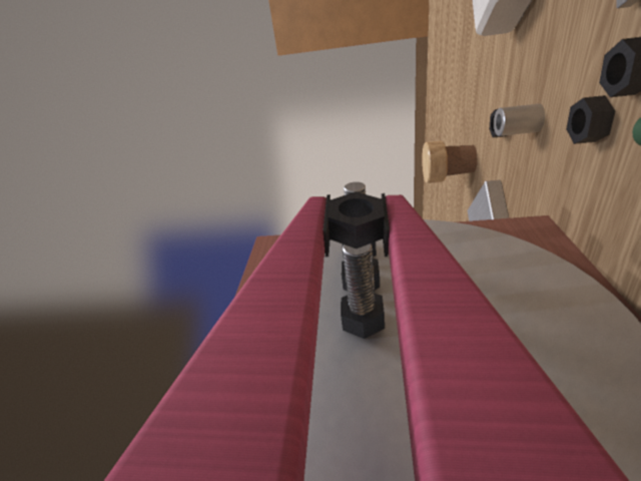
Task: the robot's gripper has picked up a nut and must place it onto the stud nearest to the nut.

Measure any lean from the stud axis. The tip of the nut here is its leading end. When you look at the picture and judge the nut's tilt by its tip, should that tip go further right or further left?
The tip should go further right.
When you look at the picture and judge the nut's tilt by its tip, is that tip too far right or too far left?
The tip is too far left.
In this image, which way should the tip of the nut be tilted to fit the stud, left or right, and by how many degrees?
Right, 3 degrees
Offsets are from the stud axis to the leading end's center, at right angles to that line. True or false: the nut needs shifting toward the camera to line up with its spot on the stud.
False
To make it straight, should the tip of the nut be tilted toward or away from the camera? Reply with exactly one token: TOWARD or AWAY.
TOWARD
